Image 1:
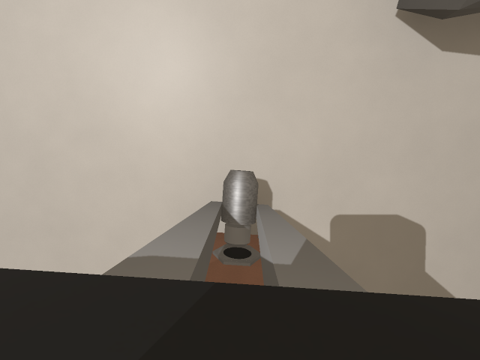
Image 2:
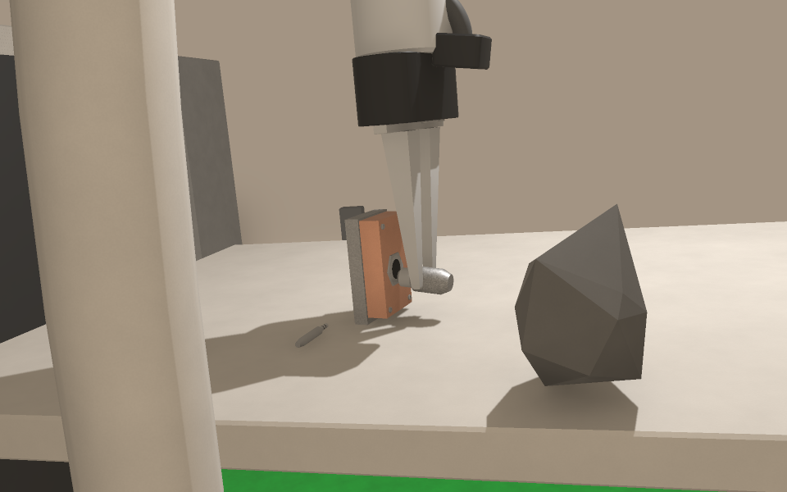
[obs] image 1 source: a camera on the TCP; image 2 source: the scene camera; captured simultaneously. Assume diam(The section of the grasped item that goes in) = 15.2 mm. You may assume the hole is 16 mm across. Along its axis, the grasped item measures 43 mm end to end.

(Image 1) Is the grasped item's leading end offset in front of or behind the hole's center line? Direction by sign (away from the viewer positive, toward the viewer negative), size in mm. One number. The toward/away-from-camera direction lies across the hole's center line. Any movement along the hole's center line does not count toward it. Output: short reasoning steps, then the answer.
Image 1: tip at (236, 244), hole at (237, 252)
Image 2: tip at (399, 276), hole at (396, 268)
Let g be the gap along the axis, d the offset away from image 1's camera, and s the offset to the right in image 1
s ≈ -0.7 mm
In image 1 it looks 4.7 mm out along the axis: 0.91 g + 0.4 d = 4.7
In image 2 it looks 6.1 mm across the axis (down is positive): 0.97 d + 0.23 s = 6.1
Solving: g = 2.3 mm, d = 6.5 mm
Answer: 6.5
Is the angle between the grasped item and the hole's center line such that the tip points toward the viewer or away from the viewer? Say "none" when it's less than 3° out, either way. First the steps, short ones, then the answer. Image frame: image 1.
If it were straight, the grasped item would be seen about 68° from end-on
It's seen about 73° from end-on
Its tail end leans 73 - 68 = 5° away from the viewer, so its tip points toward the viewer
Answer: Toward
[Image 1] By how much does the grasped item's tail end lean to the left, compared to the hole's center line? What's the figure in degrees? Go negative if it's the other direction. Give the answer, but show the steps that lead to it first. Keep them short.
Tip at (236, 244)
30 mm back along its center line: (240, 193)
If it were straight, that would be at (239, 194)
The difference has a component of 0.2 px to the right
At about 1.74 px/mm, that's 0.2 / 1.74 = 0.1 mm
Its tail end leans asin(0.1 / 30) = 0° that way
Answer: 0
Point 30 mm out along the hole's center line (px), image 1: (240, 201)
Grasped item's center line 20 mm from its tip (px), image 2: (422, 279)
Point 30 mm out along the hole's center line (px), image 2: (431, 269)
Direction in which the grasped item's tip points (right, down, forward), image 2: [-0.91, -0.09, 0.41]
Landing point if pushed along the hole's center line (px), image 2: (397, 276)
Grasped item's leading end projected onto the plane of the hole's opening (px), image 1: (236, 248)
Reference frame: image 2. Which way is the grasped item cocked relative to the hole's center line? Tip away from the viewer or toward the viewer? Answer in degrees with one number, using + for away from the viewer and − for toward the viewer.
-1
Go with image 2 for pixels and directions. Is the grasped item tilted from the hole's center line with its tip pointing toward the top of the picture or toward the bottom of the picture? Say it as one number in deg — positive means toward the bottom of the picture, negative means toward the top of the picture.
-5
